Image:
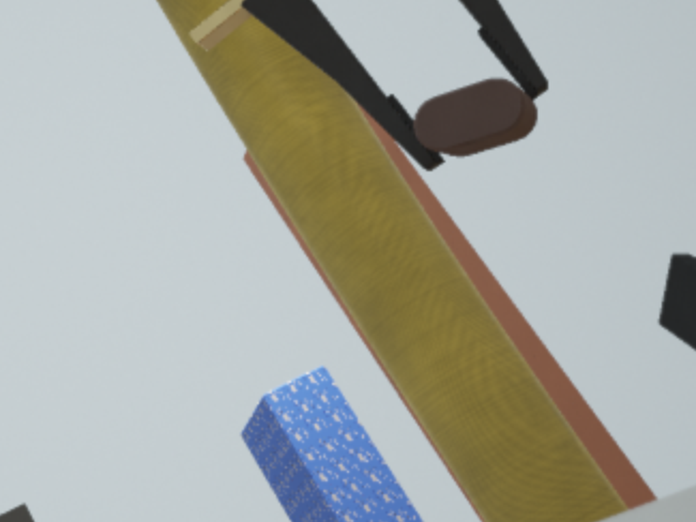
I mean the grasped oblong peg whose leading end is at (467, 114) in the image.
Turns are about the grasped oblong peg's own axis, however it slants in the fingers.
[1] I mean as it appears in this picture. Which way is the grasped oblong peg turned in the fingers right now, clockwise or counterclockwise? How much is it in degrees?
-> 20° clockwise
